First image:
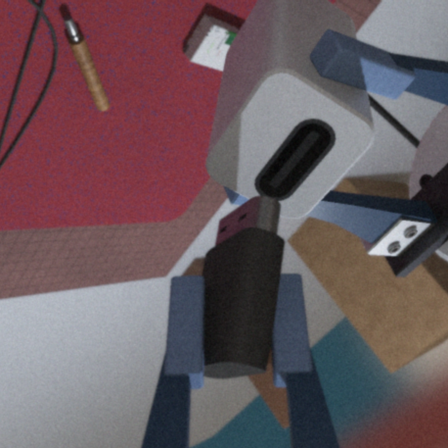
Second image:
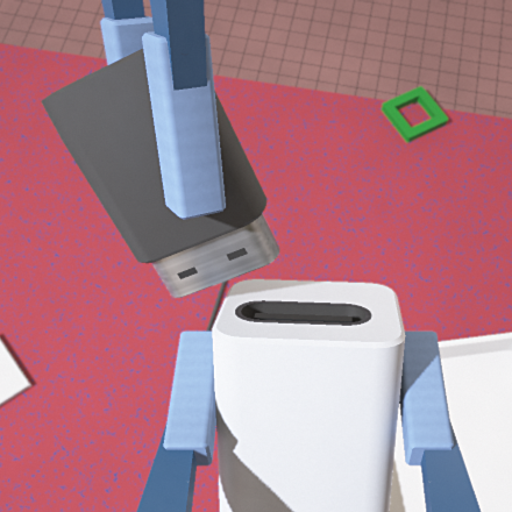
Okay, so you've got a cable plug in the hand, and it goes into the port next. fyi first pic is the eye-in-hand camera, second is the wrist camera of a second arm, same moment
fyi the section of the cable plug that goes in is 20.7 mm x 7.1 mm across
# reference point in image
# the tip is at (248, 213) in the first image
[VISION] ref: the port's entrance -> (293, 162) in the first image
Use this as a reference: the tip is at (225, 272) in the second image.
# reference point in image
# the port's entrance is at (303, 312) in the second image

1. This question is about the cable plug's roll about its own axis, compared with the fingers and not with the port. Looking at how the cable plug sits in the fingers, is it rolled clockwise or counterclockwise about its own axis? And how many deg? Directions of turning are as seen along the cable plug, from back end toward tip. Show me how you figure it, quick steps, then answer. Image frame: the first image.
Across its tip, its midline runs from (235, 208) to (262, 218)
Square in the fingers, that would run from (233, 211) to (264, 215)
So it's rolled about 29° clockwise
Answer: clockwise, 29 deg

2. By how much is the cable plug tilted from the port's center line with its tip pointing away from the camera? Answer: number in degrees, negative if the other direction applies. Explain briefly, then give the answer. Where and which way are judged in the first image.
If it were straight, the cable plug would be seen about 39° from end-on
It's seen about 64° from end-on
Its back end leans 64 - 39 = 25° farther from the camera, so its tip points closer to the camera
Answer: -25

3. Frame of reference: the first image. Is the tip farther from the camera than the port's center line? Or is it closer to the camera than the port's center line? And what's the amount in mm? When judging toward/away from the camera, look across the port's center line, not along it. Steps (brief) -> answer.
The first image: tip at (248, 213), port at (293, 162)
The second image: tip at (225, 272), port at (303, 312)
Let g be the gap along the axis, d the offset away from the first image's camera, and s the offset to the right in the first image
s ≈ -9.4 mm
In the first image it looks 11.0 mm out along the axis: 0.55 g + 0.83 d + 0.06 s = 11.0
In the second image it looks 6.5 mm out along the axis: 0.92 g - 0.19 d - 0.34 s = 6.5
Solving: g = 5.7 mm, d = 10.2 mm
Answer: farther, 10.2 mm

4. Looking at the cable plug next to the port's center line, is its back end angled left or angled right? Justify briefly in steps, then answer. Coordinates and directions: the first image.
Tip at (248, 213)
30 mm back along its center line: (228, 342)
If it were straight, that would be at (240, 313)
The difference has a component of 13.9 px left
At about 5.03 px/mm, that's 13.9 / 5.03 = 2.8 mm
Its back end leans asin(2.8 / 30) = 5° that way, so its tip points right
Answer: left

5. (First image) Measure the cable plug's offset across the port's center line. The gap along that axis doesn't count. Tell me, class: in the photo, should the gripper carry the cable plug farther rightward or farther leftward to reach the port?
It should carry it farther rightward.
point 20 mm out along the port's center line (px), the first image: (293, 221)
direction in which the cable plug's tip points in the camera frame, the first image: [0.15, -0.94, 0.32]
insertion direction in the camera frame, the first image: [0.07, -0.72, 0.69]
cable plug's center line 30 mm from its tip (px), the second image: (133, 106)
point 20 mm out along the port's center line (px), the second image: (305, 195)
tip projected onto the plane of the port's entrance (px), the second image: (226, 303)
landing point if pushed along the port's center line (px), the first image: (250, 198)
